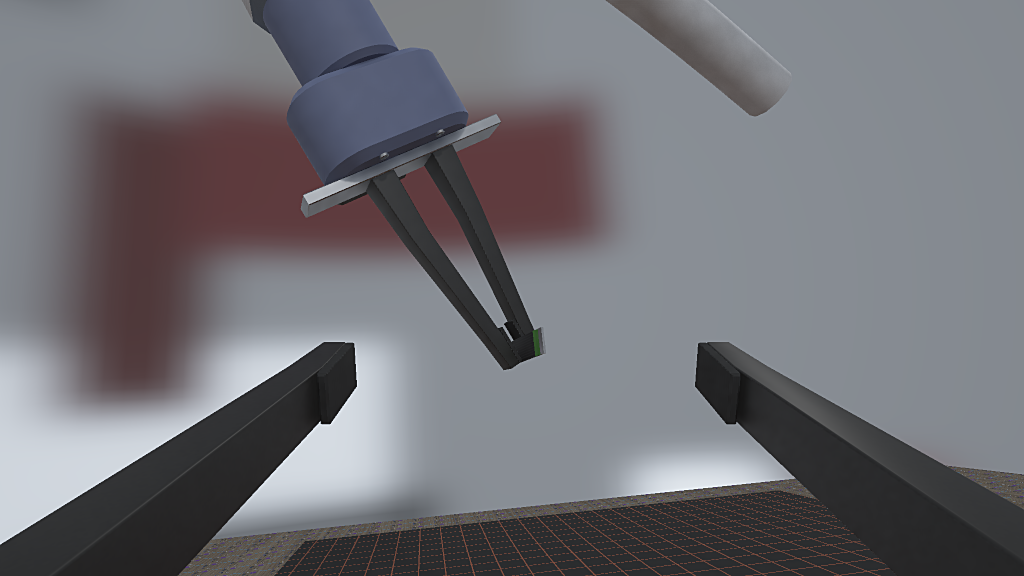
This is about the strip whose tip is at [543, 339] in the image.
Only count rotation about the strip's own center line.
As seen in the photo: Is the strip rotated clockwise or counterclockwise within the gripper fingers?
clockwise
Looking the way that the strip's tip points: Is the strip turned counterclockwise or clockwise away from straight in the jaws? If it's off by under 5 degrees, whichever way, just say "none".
counterclockwise
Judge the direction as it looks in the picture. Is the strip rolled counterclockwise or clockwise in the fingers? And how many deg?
clockwise, 29.1 degrees
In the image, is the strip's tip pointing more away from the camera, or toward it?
toward
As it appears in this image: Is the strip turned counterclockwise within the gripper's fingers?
no
